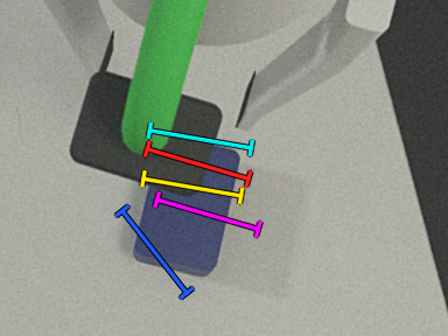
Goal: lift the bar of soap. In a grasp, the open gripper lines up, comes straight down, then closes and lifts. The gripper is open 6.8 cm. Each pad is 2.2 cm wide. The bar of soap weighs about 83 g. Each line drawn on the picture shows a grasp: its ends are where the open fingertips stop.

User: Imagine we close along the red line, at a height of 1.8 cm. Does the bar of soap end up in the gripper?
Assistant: Yes.
